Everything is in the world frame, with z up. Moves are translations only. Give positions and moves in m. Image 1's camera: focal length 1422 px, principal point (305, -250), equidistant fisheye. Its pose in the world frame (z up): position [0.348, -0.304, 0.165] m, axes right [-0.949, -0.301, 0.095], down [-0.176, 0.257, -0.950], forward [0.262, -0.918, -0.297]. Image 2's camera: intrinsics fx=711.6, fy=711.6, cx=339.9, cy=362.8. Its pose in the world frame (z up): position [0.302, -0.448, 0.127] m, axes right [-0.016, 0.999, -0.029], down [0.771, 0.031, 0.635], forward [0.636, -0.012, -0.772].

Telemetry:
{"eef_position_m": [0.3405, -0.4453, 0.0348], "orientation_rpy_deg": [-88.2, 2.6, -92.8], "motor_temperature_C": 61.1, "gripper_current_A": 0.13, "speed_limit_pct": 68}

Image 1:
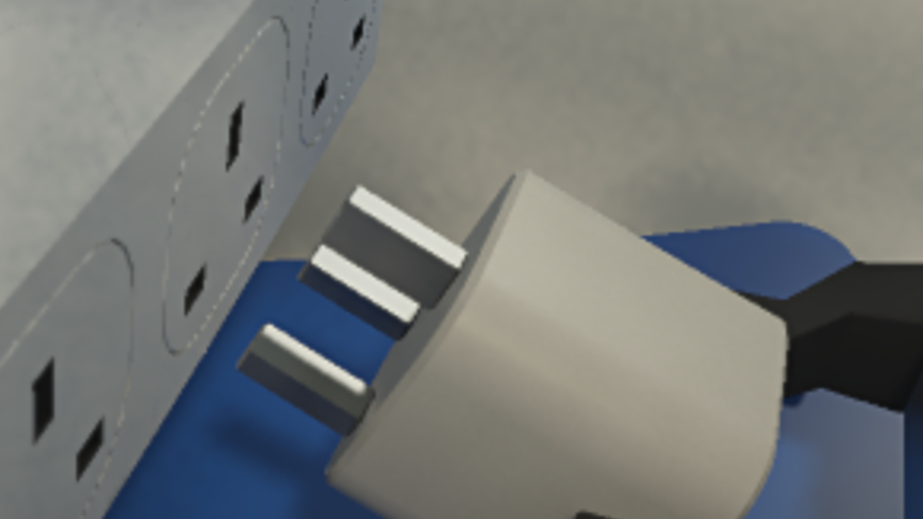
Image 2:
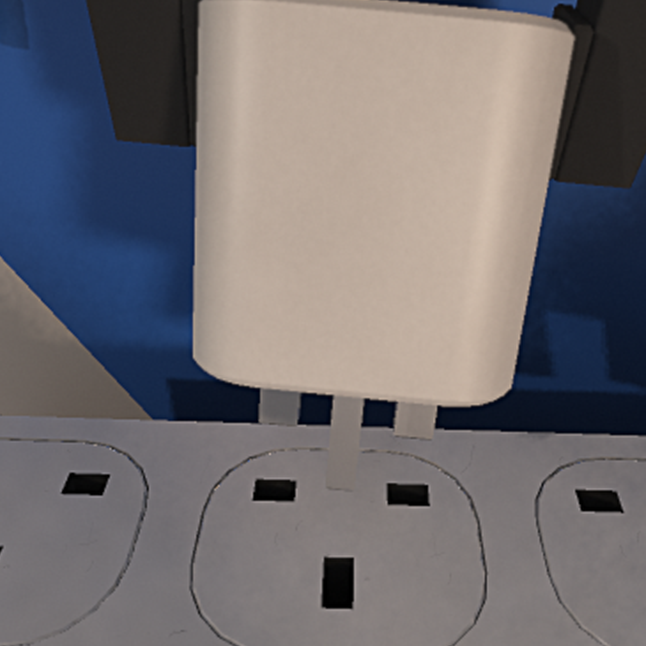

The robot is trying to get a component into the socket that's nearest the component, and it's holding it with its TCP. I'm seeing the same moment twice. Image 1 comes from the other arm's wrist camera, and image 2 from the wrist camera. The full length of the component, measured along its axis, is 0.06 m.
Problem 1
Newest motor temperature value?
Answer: 61.1 C
